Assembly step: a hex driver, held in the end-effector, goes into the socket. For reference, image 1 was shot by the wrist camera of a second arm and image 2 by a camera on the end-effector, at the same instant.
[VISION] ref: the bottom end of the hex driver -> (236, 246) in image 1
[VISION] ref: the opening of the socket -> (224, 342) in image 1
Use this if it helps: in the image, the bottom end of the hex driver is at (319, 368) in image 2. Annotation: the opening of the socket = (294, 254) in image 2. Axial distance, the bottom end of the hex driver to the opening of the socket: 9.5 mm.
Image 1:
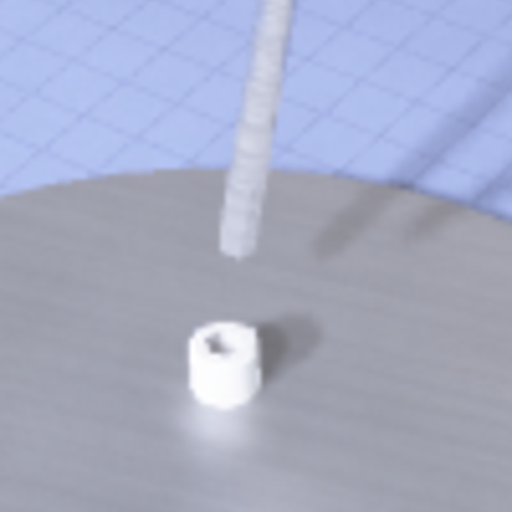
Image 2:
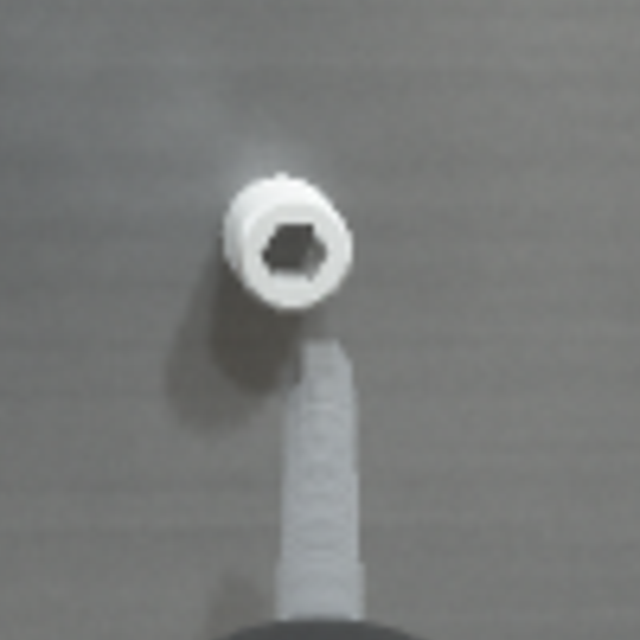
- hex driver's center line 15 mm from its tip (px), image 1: (253, 141)
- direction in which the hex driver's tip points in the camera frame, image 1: [-0.13, 0.73, 0.68]
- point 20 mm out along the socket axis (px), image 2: (352, 331)
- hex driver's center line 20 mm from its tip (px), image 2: (319, 458)
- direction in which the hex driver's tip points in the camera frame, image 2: [0.00, -0.39, 0.92]
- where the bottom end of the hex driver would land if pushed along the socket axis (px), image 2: (294, 330)
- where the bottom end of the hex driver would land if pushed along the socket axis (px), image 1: (240, 314)
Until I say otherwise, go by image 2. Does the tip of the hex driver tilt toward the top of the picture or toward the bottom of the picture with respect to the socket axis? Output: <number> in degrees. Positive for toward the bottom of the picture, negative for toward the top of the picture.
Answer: 0
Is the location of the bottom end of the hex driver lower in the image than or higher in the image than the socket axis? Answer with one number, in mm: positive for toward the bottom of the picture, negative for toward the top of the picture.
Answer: 4.8
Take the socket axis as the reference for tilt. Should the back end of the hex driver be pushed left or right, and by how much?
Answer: Right, 10°
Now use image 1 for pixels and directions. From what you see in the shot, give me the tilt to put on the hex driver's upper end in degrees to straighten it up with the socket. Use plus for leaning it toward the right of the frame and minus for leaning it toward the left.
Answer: -9°
